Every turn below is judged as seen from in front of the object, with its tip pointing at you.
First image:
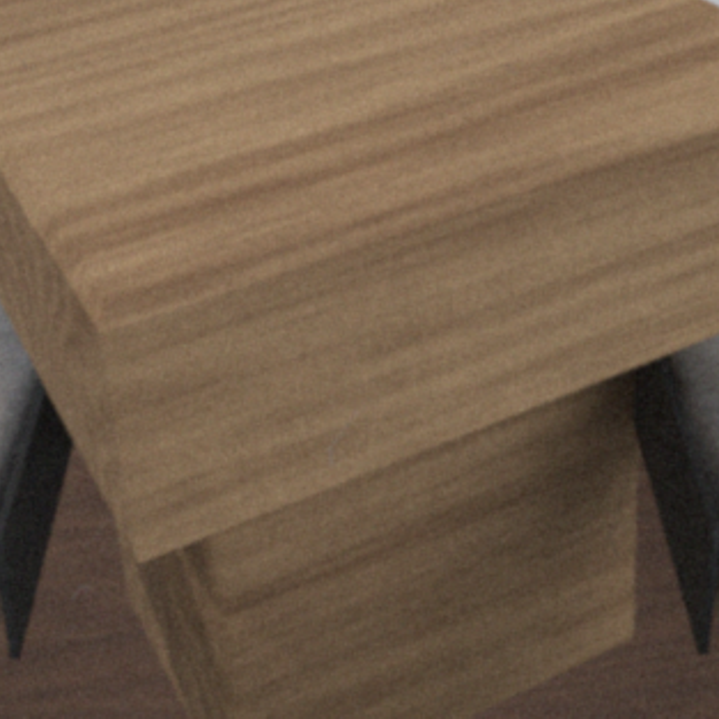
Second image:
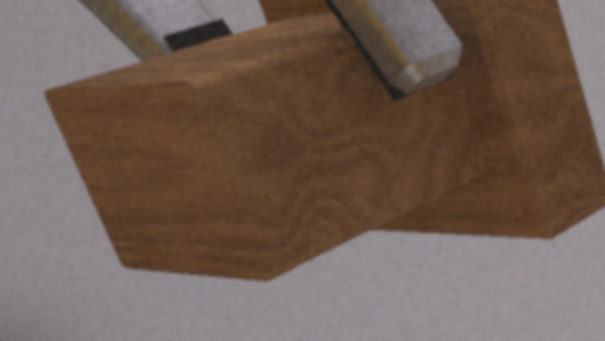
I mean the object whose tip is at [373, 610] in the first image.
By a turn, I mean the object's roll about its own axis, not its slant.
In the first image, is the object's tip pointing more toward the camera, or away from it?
Away

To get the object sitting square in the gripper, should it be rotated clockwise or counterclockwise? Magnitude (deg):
27 deg counterclockwise
